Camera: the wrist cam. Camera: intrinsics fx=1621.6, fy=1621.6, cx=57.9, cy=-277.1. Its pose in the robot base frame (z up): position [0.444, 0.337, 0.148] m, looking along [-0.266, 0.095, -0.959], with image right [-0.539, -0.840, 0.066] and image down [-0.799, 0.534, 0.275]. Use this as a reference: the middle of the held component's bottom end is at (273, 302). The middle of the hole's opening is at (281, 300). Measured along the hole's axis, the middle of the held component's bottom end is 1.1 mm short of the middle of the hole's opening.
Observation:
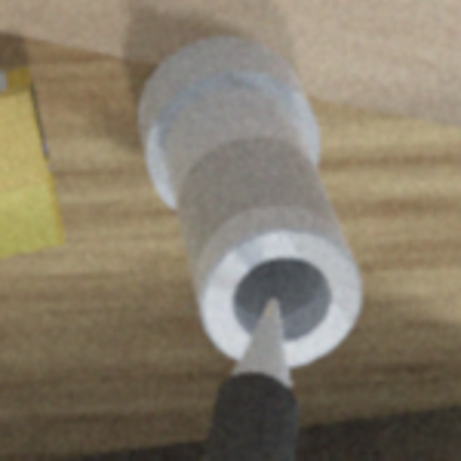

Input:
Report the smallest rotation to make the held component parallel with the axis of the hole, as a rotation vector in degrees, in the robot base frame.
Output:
[15, -7, 0]

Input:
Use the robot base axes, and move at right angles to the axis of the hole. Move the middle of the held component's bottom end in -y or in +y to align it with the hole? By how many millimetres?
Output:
0.6 mm -y

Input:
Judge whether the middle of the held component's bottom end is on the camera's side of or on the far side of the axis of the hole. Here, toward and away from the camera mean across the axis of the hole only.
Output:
camera's side

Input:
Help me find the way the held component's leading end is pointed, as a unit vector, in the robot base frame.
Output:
[-0.13, -0.26, -0.96]

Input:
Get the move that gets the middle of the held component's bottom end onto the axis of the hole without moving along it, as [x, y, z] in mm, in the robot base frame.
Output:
[-1.1, -0.6, 0.0]

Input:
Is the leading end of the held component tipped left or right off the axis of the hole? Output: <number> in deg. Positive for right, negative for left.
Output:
+16

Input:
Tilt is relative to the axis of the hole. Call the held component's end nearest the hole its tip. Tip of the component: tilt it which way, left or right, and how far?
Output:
16° to the left

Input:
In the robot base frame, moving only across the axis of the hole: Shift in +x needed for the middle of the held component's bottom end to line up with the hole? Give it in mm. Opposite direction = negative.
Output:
-1.1
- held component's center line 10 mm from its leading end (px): (263, 370)
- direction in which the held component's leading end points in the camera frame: [0.22, -0.30, 0.93]
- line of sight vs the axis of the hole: 37 deg
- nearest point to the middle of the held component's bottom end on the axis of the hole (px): (284, 307)
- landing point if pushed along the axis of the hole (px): (271, 295)
